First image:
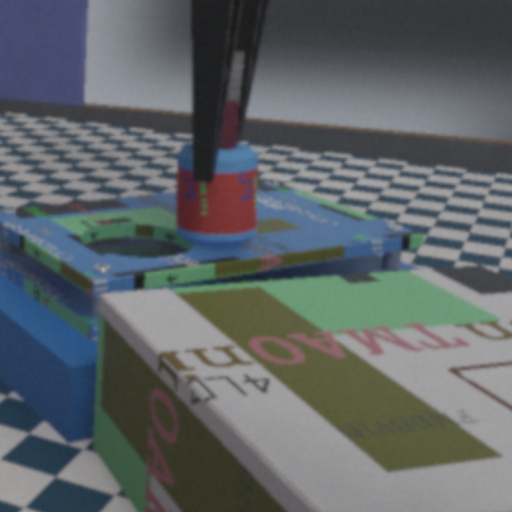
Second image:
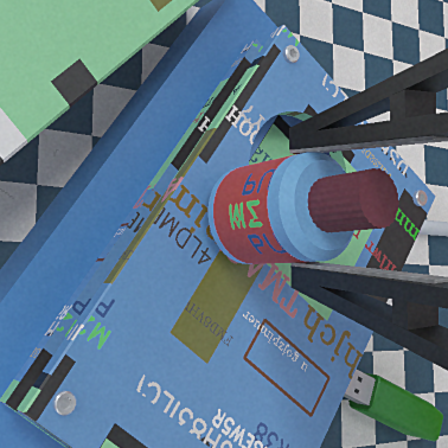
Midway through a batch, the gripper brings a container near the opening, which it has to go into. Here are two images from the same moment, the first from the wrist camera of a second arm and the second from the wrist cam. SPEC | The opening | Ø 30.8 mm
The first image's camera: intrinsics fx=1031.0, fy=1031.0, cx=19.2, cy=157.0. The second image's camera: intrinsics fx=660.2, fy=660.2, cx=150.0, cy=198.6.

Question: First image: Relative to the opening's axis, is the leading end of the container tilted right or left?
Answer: Right

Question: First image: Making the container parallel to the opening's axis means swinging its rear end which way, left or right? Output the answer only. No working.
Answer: Right

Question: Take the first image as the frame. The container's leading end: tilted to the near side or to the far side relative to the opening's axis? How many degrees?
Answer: 1.4 deg to the near side

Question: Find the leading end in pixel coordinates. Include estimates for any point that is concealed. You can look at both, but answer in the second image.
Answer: [240, 216]

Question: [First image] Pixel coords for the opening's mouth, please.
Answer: [137, 239]

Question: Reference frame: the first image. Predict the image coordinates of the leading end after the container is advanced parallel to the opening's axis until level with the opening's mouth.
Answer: [216, 240]

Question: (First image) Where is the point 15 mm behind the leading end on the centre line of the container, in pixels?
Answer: [216, 184]

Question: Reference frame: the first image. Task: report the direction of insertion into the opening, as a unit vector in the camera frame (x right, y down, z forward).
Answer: [-0.02, 0.97, 0.22]

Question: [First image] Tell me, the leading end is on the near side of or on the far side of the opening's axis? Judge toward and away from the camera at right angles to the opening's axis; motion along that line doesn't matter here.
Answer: Far side

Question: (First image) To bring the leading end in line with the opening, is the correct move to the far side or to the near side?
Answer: Near side

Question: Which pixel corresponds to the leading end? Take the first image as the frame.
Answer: [216, 237]

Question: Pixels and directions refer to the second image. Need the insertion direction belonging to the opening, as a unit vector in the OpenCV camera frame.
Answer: [-0.49, 0.12, 0.87]

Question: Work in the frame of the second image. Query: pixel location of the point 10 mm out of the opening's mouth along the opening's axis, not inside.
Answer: [330, 167]

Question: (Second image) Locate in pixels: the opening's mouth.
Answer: [300, 174]

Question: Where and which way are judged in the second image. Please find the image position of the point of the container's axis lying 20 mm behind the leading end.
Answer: [306, 207]

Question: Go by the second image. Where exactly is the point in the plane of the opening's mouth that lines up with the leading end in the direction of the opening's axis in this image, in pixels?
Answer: [238, 216]

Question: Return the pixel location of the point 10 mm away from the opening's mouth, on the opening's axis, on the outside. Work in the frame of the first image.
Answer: [139, 204]

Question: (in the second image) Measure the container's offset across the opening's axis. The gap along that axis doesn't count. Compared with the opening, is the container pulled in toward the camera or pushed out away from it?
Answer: Pulled in

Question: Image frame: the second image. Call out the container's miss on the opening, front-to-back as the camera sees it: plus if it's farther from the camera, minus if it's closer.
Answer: -20 mm
